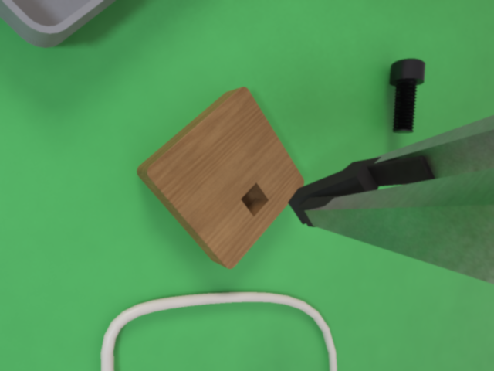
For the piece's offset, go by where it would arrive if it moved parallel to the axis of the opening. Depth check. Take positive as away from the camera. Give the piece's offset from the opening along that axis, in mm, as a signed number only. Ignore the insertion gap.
-1.7
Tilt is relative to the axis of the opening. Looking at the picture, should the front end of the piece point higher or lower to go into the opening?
higher
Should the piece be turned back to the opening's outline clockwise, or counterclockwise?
counterclockwise
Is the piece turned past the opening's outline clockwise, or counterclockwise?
clockwise
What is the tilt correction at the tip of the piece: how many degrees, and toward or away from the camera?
8° away from the camera
